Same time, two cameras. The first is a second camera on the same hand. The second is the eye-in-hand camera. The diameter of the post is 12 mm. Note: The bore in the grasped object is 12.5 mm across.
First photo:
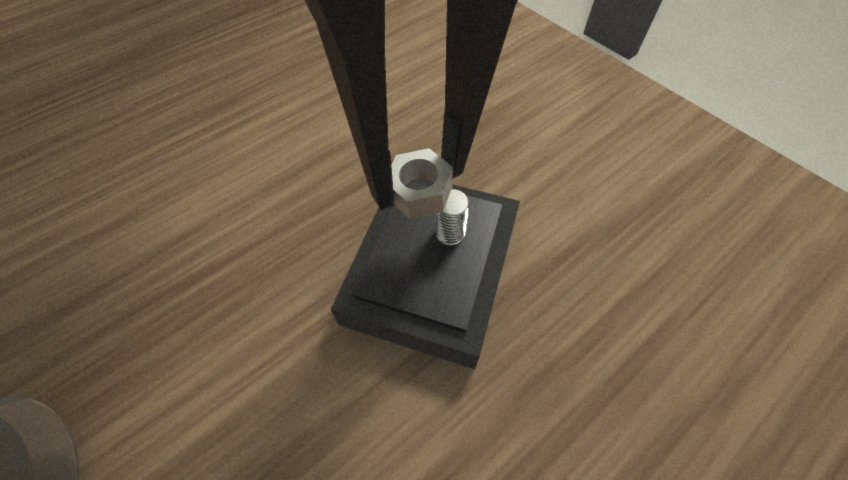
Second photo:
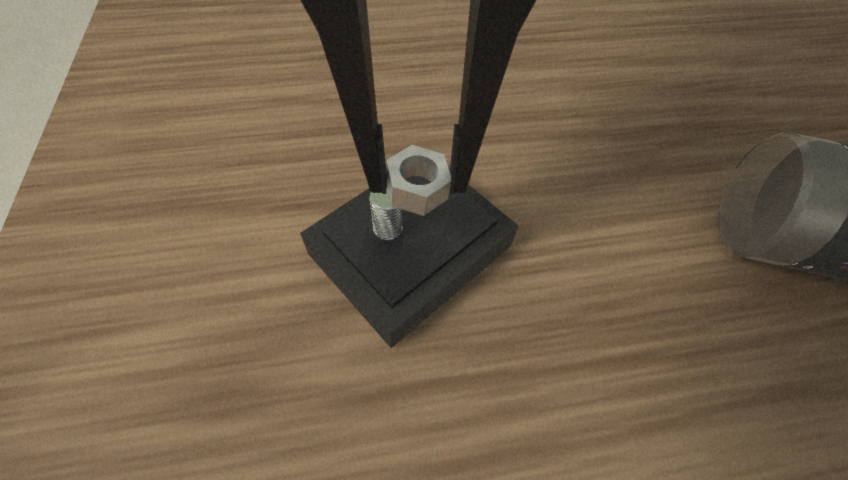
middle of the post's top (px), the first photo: (452, 201)
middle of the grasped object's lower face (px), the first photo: (420, 193)
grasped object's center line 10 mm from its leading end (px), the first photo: (418, 174)
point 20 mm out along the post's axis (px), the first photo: (455, 163)
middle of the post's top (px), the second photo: (385, 195)
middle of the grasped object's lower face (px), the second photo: (416, 189)
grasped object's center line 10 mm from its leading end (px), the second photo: (419, 170)
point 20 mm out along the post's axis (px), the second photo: (383, 156)
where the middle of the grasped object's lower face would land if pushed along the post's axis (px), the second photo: (415, 204)
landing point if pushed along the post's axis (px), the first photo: (421, 206)
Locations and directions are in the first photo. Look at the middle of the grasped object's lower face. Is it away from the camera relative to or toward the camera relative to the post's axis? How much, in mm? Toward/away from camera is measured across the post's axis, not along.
toward, 2.7 mm
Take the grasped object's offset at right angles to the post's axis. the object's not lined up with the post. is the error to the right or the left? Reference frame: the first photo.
to the left
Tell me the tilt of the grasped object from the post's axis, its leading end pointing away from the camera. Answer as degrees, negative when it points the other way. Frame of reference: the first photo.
2
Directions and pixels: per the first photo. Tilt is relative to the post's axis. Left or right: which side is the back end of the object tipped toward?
Left
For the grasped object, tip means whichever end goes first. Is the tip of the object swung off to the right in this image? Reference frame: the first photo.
Yes.
